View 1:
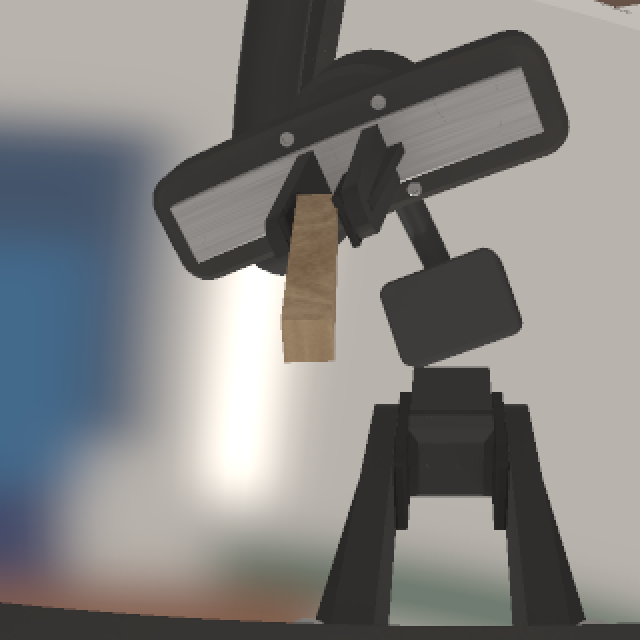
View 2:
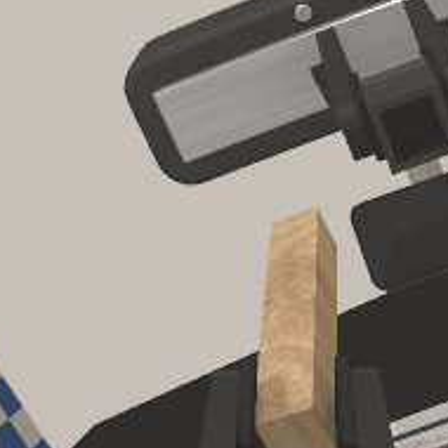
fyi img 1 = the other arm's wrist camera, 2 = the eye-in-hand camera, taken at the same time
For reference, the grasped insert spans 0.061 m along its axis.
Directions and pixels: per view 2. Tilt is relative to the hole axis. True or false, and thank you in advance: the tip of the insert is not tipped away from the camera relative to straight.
True

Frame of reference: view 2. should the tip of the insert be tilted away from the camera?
yes
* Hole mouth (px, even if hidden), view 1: [451, 399]
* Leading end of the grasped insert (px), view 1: [308, 341]
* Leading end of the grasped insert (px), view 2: [304, 234]
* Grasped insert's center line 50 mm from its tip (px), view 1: [316, 231]
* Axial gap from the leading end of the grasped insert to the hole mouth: 1 mm
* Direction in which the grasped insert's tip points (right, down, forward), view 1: [0.10, 0.63, -0.77]
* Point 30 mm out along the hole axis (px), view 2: [435, 179]
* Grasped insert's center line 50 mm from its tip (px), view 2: [297, 393]

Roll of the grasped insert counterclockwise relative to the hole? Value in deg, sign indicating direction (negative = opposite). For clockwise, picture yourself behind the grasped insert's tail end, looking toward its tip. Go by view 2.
2
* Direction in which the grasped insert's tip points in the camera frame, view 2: [0.03, -0.65, 0.76]
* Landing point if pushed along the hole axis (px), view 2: [304, 231]
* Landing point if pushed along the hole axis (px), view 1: [306, 344]
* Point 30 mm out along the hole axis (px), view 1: [451, 336]
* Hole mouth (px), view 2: [415, 129]

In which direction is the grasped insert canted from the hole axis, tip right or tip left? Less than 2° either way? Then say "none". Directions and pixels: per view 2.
Right

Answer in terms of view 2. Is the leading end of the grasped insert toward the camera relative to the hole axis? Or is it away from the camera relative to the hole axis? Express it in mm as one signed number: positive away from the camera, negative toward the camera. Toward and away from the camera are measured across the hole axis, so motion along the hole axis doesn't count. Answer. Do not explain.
18

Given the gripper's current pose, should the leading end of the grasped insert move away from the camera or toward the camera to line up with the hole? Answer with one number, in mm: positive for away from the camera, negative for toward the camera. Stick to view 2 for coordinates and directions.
-18

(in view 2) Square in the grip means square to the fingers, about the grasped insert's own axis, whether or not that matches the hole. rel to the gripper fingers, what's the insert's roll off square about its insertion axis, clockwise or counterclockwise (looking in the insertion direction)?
counterclockwise

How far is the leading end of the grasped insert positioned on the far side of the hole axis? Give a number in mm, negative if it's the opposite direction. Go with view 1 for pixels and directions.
-8

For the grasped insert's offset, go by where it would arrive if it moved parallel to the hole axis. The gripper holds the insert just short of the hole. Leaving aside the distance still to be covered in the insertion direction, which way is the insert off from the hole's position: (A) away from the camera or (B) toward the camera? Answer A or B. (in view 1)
B
